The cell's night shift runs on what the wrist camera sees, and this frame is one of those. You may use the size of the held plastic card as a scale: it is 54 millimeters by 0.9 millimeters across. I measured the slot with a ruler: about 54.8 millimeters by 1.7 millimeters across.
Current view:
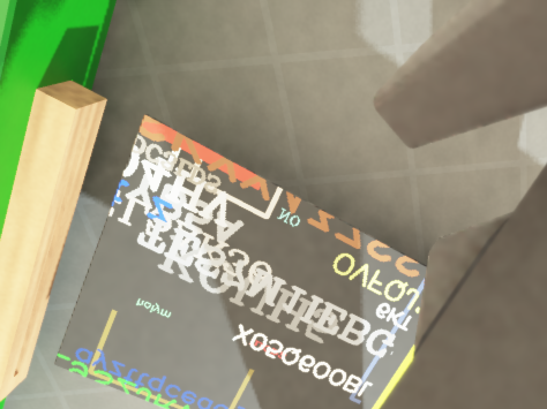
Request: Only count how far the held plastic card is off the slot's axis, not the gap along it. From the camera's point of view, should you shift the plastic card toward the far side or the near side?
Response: The far side
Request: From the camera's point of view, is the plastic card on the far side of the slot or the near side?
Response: The near side
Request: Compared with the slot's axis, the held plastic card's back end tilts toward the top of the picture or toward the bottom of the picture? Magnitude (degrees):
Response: 0°
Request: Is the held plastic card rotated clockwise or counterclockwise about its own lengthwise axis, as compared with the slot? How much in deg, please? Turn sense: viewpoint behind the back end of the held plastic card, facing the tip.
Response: 2° clockwise
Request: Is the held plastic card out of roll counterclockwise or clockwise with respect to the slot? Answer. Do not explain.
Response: clockwise
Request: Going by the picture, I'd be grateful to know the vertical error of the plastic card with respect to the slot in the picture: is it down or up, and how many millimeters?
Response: Up, 5.9 mm
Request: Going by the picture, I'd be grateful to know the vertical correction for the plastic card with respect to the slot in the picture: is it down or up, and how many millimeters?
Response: Down, 5.9 mm
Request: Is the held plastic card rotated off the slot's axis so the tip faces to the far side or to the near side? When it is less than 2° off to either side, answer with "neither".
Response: neither
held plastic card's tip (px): (95, 250)
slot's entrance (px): (46, 264)
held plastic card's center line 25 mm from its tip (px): (230, 312)
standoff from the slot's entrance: 6.7 mm
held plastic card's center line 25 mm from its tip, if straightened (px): (230, 311)
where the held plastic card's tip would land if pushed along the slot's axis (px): (56, 232)
